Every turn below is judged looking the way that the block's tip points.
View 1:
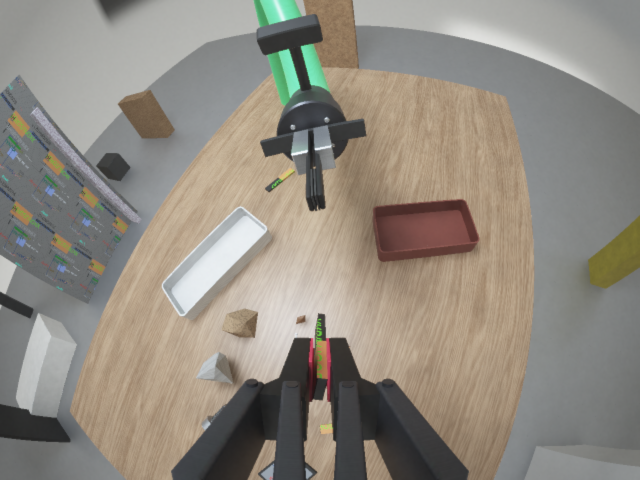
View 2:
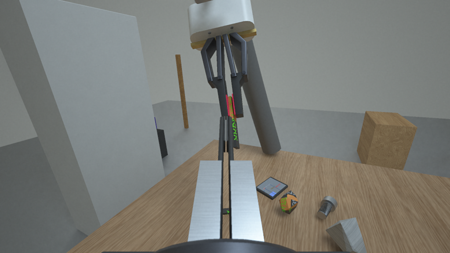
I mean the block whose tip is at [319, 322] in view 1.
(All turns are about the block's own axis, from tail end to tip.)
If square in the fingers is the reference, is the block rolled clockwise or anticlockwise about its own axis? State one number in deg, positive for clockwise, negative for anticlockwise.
+9
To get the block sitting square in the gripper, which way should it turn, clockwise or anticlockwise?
Anticlockwise
